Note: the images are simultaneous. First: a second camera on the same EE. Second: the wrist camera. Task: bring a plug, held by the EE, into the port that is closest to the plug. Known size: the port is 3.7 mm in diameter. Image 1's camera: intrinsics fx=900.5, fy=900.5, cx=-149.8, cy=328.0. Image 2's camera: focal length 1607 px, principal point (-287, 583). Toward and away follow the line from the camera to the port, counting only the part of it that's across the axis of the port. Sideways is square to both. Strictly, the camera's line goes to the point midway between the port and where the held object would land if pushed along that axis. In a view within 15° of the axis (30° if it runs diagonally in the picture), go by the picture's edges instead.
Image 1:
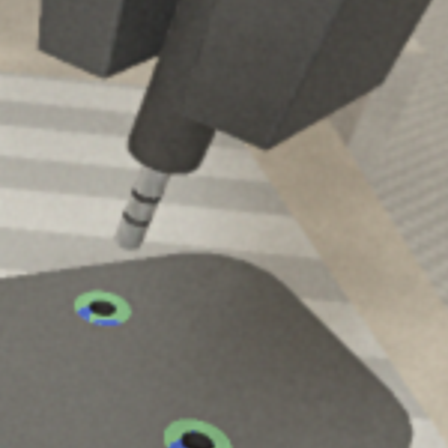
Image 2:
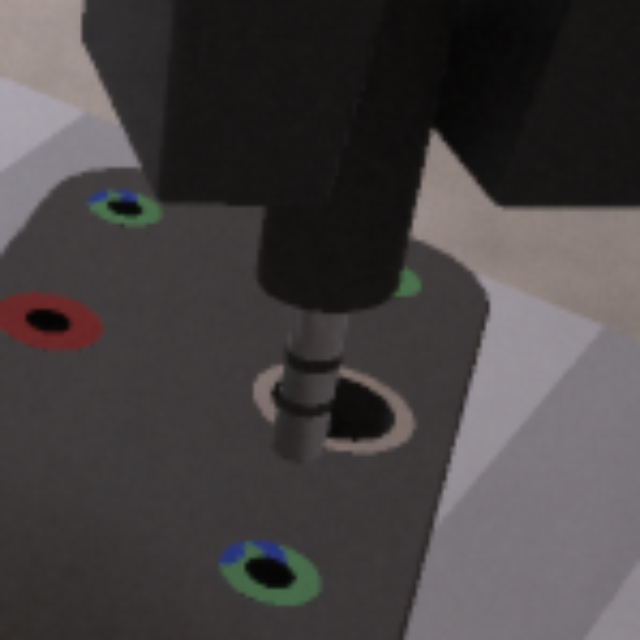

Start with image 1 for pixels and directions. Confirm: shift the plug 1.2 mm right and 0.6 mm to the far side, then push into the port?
No. That move goes the wrong way. Swing the plug's tail end 8 deg left and 5 deg to the far side, pivoting on its tip. Shift the plug 1.2 mm left and 0.6 mm to the far side. Then push it straight in.
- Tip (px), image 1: (126, 243)
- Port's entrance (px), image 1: (102, 308)
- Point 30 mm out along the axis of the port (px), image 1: (146, 100)
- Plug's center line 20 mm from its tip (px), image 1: (182, 106)
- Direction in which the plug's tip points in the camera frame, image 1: [-0.09, 0.69, 0.72]
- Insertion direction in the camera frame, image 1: [0.01, 0.77, 0.63]
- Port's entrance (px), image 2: (270, 573)
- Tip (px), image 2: (296, 452)
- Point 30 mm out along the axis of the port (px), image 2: (407, 206)
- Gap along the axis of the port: 11.1 mm
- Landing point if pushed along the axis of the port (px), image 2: (252, 572)
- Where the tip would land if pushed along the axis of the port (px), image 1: (110, 312)
